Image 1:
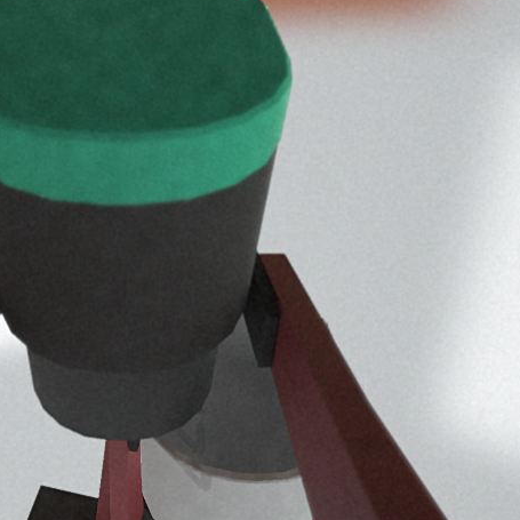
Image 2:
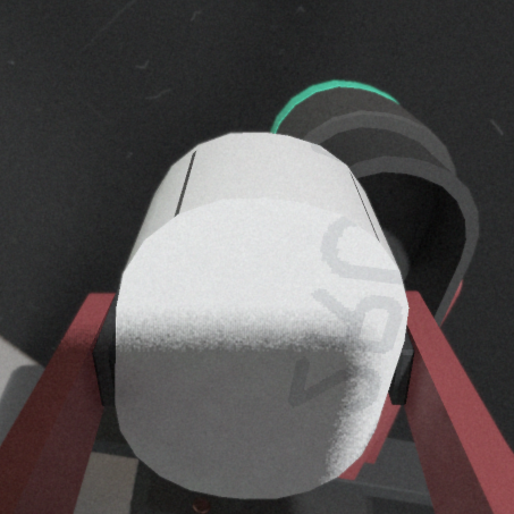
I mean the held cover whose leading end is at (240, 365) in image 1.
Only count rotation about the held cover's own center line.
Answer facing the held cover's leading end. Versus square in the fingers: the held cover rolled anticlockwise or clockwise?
anticlockwise
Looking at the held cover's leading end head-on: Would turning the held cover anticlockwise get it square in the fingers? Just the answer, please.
no
